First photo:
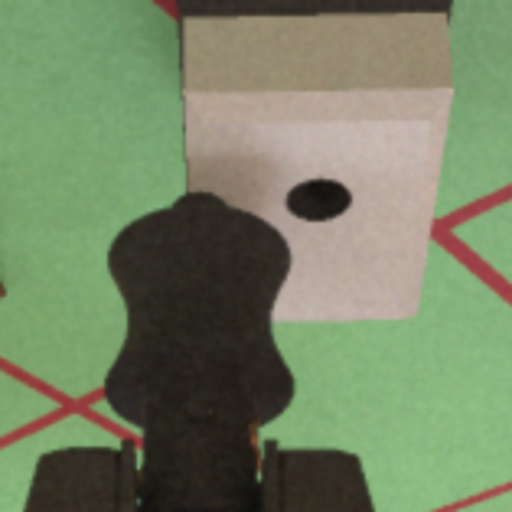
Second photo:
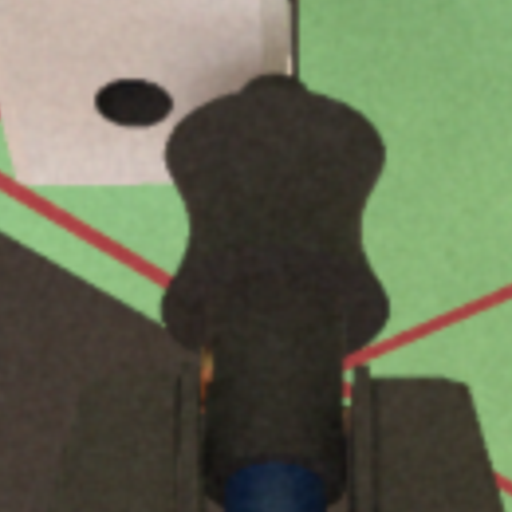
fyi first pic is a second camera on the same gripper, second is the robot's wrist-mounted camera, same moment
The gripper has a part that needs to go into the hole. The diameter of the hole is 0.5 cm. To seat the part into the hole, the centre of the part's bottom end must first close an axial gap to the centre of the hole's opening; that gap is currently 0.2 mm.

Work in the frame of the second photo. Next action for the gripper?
Move the part 9 mm left and 1 mm to the far side. Then slide it straight in.
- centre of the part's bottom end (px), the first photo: (199, 210)
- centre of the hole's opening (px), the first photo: (318, 200)
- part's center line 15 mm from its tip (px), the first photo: (199, 379)
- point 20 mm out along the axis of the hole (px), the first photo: (327, 430)
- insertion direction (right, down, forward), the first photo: [0.00, -0.90, 0.43]
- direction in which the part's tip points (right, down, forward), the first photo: [0.00, -0.90, 0.43]
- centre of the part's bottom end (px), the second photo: (275, 95)
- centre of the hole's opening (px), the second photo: (133, 103)
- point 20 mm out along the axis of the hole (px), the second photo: (123, 378)
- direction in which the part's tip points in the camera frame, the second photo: [0.00, -0.90, 0.43]
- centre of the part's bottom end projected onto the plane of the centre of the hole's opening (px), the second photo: (275, 93)
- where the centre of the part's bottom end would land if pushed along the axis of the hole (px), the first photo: (199, 208)
